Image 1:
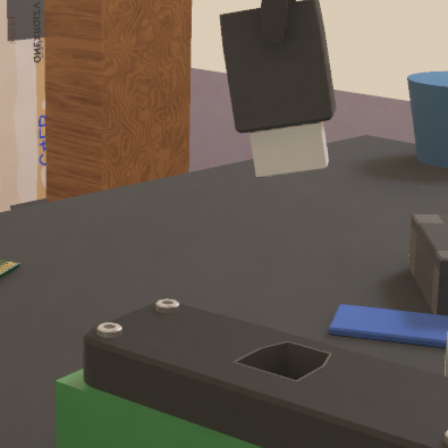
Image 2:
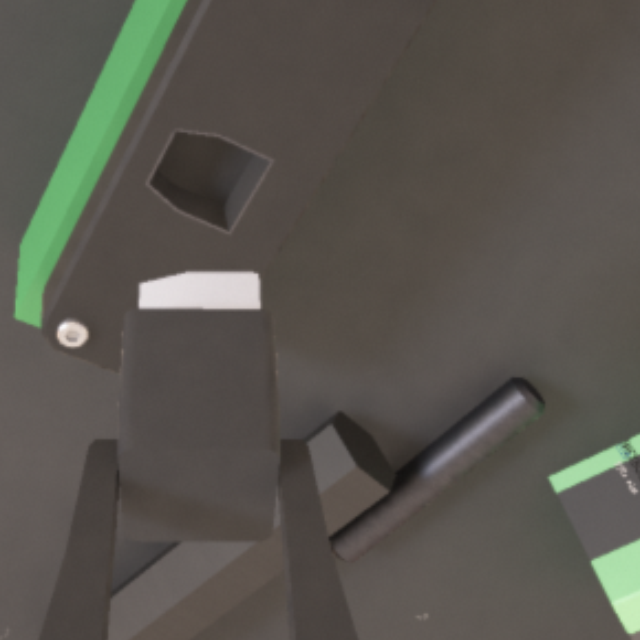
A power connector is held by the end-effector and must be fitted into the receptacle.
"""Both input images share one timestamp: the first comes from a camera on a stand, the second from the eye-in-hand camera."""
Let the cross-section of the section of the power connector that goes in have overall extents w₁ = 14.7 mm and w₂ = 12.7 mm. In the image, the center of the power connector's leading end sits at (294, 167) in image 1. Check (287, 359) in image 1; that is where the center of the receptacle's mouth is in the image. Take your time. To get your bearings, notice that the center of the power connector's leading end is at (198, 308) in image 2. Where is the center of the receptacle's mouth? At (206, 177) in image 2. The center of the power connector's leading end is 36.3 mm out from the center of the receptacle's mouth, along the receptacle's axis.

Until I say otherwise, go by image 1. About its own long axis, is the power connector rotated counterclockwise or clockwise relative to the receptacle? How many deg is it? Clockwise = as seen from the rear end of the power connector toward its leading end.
28° counterclockwise
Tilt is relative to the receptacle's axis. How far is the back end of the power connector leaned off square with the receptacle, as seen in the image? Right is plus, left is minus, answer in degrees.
-11°
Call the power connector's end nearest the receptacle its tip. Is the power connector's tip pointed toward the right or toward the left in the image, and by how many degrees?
Toward the right, 11°
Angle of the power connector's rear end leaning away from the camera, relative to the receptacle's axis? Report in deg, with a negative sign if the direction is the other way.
6
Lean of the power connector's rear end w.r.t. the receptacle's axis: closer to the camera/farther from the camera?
farther
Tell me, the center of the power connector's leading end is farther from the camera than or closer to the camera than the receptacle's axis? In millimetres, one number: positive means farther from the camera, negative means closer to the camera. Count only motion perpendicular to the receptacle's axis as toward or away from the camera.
4.3
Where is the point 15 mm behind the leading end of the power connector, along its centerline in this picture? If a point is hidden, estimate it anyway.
(282, 88)
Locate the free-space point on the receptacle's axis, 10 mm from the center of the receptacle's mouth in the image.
(289, 309)
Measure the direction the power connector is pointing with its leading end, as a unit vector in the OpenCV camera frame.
[0.17, 0.98, 0.10]
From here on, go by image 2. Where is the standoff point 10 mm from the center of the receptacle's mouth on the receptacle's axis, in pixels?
(212, 208)
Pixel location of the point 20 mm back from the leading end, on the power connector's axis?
(198, 427)
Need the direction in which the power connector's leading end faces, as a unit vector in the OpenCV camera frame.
[0.00, -0.77, 0.64]
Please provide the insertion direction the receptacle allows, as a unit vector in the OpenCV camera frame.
[-0.08, -0.63, 0.77]
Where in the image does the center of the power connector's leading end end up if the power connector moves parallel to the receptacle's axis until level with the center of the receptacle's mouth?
(178, 180)
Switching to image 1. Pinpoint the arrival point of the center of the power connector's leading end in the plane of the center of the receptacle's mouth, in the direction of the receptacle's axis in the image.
(287, 351)
